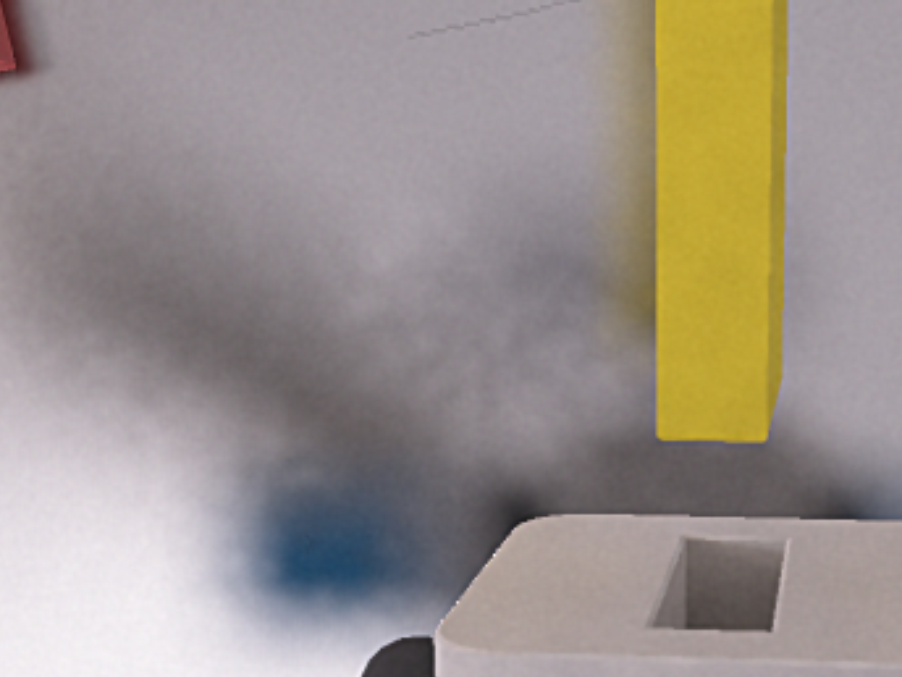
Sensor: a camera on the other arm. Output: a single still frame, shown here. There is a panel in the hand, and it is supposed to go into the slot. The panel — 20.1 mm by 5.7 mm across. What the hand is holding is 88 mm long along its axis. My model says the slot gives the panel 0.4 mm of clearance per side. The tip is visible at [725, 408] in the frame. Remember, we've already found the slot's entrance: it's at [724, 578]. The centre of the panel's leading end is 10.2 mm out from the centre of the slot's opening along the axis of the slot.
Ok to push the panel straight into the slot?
Yes. It's lined up and straight, so push it straight in.
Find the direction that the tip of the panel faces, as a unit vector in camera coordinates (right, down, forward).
[-0.01, 0.96, 0.29]
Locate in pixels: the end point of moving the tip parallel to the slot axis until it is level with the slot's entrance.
[723, 579]
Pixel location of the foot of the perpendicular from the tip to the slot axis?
[725, 407]
